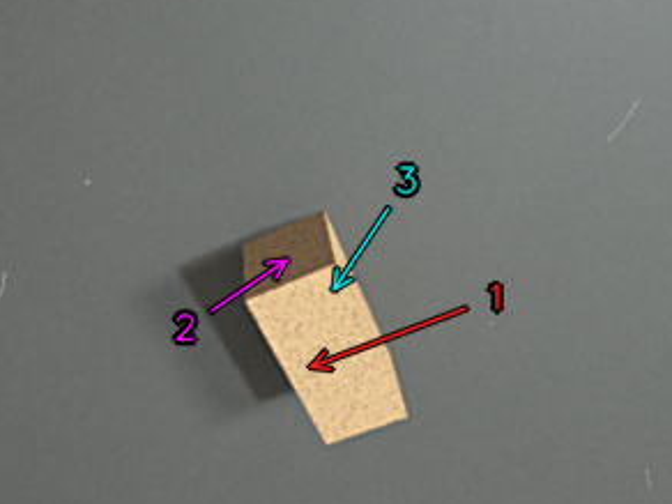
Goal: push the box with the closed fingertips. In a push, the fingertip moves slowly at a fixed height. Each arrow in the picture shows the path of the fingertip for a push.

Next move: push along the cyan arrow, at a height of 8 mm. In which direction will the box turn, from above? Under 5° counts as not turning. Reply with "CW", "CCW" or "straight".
CCW
